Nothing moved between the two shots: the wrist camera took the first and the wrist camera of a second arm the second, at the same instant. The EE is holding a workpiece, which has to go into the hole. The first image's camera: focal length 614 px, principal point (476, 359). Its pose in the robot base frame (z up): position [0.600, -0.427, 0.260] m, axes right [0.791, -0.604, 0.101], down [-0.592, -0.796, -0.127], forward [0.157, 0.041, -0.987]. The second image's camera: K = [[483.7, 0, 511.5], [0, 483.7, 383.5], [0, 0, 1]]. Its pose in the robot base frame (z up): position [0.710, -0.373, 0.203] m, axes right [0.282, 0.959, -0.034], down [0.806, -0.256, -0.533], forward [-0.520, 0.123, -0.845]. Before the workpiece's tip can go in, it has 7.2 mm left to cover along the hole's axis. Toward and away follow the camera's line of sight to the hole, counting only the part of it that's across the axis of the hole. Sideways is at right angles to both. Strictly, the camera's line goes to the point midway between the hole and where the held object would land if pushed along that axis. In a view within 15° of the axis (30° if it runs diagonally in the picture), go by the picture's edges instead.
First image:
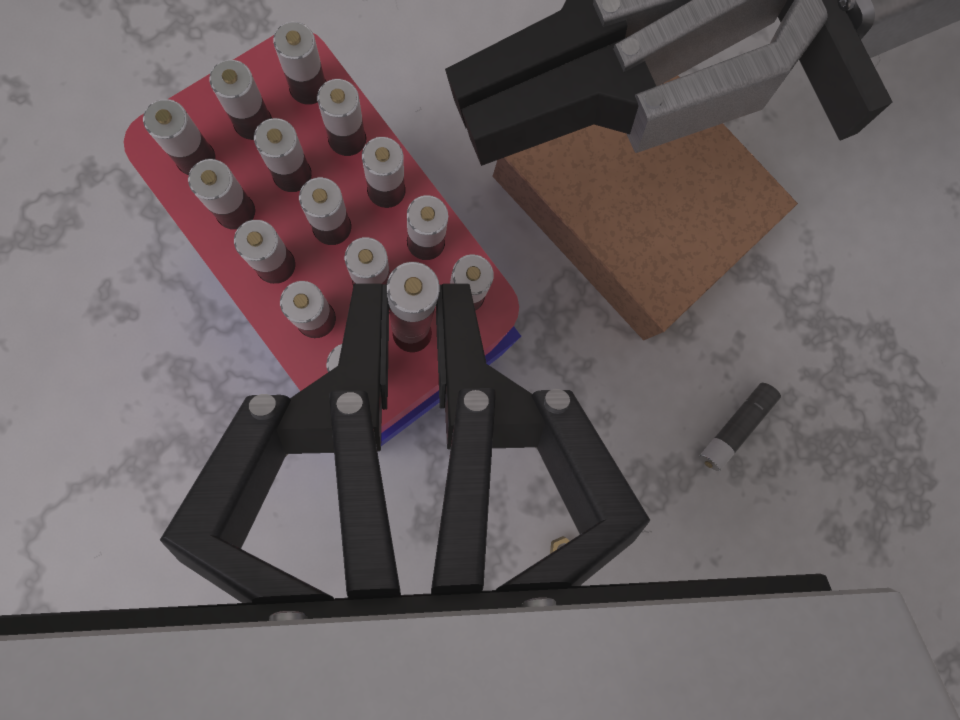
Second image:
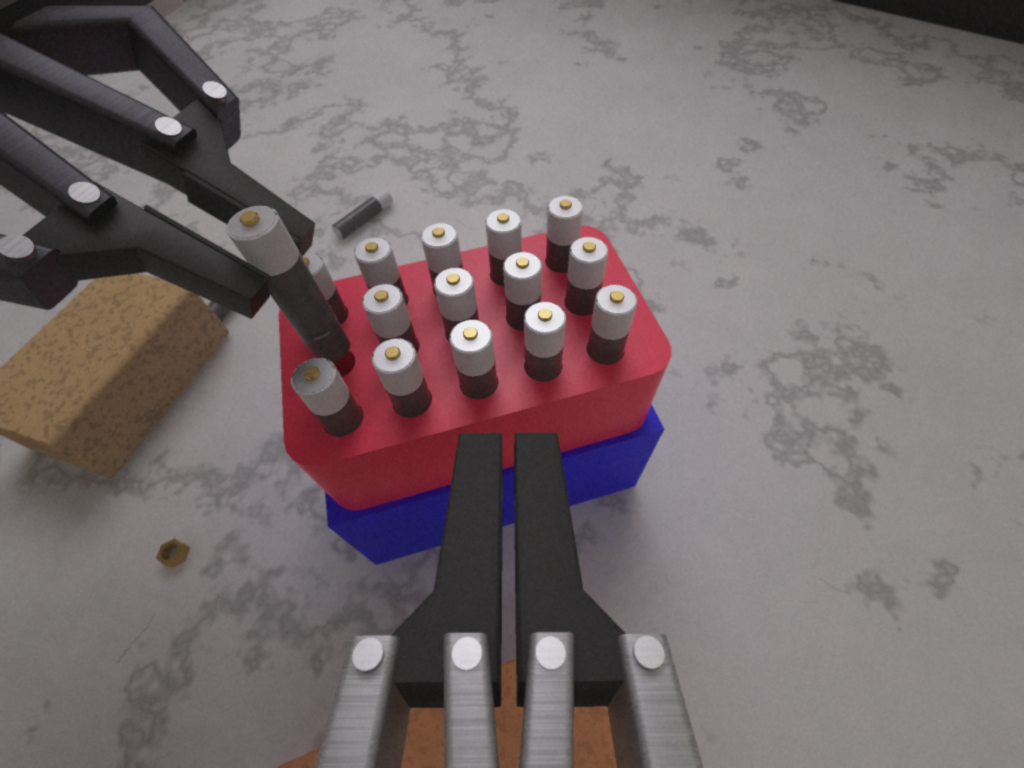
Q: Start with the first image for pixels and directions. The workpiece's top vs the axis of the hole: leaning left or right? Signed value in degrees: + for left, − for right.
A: -1
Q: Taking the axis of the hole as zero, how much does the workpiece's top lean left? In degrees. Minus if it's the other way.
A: -1
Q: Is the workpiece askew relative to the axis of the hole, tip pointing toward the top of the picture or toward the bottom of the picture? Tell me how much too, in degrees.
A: up, 1 degree
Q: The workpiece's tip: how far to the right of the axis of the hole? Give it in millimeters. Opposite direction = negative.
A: -0.4
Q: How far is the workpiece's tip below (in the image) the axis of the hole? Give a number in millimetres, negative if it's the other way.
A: -1.1
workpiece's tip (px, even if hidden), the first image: (410, 324)
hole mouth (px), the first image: (412, 333)
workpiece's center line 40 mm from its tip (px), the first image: (413, 291)
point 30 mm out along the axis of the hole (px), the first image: (411, 311)
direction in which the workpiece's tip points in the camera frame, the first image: [-0.12, 0.11, 0.99]
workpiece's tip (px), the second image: (332, 348)
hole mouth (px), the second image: (336, 363)
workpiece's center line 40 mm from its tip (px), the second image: (261, 236)
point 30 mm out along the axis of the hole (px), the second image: (294, 292)
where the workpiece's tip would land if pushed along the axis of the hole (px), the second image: (340, 363)
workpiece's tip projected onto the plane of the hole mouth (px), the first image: (410, 329)
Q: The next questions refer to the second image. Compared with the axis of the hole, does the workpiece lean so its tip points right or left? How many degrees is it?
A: right, 1 degree
